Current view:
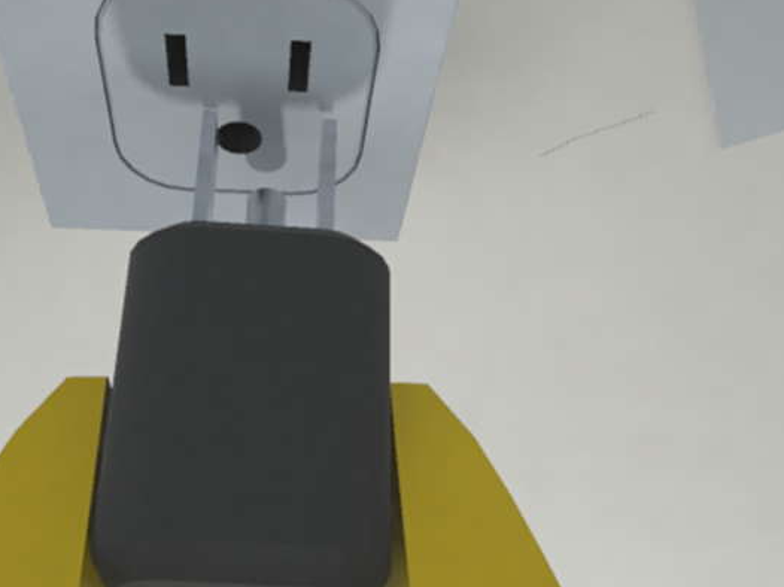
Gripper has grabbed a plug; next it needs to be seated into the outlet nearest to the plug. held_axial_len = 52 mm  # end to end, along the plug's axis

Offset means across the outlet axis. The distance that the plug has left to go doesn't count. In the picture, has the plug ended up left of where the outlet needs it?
No

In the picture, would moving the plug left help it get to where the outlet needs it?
Yes

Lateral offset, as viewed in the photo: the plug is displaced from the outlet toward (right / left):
Right

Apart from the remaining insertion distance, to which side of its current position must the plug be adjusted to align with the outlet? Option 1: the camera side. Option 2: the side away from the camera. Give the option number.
1

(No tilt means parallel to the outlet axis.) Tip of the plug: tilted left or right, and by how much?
Right by 2°
